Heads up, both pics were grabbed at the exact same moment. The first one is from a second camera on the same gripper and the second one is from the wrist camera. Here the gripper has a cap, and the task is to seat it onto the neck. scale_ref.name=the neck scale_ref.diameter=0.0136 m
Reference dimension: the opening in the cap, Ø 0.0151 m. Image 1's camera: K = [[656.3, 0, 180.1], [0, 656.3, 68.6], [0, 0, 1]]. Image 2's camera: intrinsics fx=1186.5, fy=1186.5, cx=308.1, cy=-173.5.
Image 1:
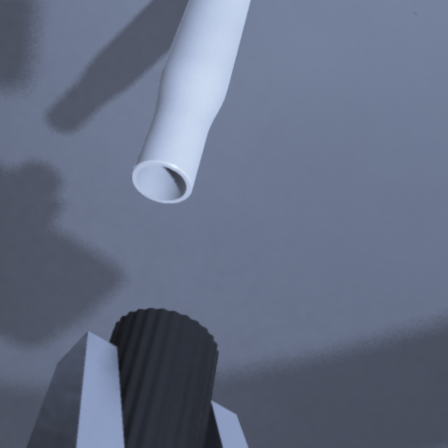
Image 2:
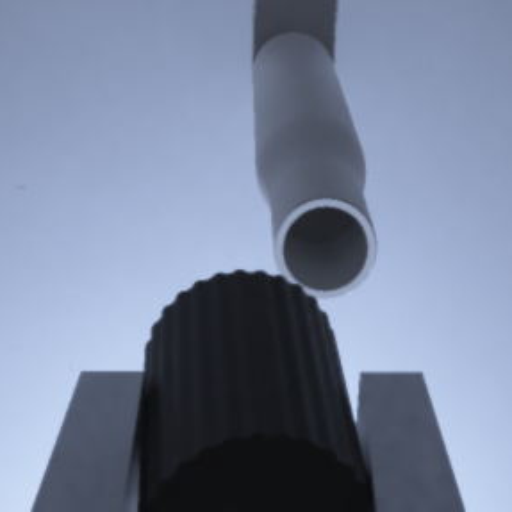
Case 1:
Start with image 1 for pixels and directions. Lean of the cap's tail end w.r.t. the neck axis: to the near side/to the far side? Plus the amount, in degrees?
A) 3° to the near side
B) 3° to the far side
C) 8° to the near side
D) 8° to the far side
C
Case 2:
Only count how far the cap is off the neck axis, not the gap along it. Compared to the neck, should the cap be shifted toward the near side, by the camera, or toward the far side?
Toward the near side, 5 mm.
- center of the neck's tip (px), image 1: [161, 183]
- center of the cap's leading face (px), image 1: [165, 344]
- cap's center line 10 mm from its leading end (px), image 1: [153, 395]
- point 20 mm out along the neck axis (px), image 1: [136, 261]
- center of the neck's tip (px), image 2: [325, 248]
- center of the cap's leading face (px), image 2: [240, 358]
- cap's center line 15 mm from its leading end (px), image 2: [250, 457]
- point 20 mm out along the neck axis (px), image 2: [337, 315]
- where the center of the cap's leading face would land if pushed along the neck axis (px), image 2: [241, 245]
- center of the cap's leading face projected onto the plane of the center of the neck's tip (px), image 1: [199, 210]
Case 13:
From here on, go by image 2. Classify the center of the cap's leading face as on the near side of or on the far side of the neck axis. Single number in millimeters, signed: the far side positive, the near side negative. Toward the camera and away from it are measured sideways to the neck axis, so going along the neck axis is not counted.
-2
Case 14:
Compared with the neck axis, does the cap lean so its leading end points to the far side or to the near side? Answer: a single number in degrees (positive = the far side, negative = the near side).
-8
